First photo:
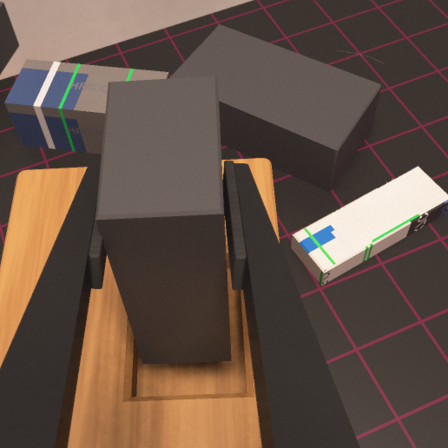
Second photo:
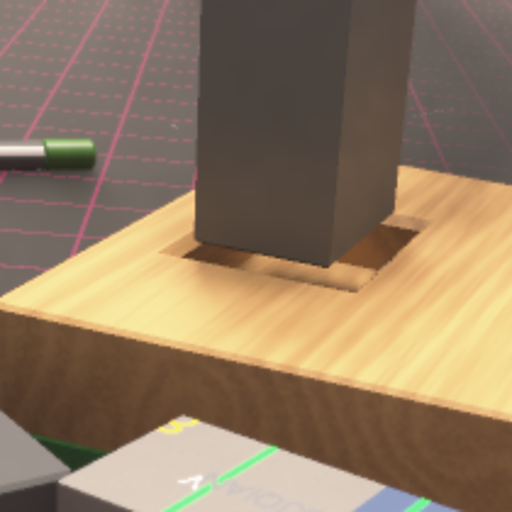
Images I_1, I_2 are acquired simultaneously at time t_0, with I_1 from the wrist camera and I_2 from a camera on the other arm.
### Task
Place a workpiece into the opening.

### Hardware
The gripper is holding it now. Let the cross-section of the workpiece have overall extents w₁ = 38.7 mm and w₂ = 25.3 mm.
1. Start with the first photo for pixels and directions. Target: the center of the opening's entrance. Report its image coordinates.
(187, 317)
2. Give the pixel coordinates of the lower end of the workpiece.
(187, 303)
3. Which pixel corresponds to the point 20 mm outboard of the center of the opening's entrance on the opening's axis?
(182, 285)
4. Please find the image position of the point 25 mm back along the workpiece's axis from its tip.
(180, 260)
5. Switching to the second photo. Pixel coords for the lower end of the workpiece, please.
(299, 228)
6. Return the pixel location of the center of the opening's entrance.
(304, 235)
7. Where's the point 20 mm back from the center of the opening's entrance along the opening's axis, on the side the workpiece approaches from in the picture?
(312, 127)
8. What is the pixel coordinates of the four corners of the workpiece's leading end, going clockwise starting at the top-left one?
(198, 242), (274, 193), (389, 215), (327, 268)
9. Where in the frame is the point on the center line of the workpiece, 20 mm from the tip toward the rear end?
(306, 118)
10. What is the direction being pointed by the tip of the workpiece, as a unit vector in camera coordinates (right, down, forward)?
[-0.11, 0.85, 0.51]
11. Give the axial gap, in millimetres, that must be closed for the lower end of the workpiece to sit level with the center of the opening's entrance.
2.3 mm
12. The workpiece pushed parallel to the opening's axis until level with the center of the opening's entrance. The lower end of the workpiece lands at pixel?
(298, 240)
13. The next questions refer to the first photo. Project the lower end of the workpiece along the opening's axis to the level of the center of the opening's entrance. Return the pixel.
(187, 306)
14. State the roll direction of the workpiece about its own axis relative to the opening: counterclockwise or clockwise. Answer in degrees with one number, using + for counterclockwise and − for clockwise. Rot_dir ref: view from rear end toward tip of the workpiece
0.0
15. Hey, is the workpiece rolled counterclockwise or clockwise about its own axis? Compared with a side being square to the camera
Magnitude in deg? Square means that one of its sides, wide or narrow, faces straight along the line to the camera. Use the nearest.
7.9 degrees clockwise
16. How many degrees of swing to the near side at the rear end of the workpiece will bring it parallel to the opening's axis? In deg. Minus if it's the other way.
0.0
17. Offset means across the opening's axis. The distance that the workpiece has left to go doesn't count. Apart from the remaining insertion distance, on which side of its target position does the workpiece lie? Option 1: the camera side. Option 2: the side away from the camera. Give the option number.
2
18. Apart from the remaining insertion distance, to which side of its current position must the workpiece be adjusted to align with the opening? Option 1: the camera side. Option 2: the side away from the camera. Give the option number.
1
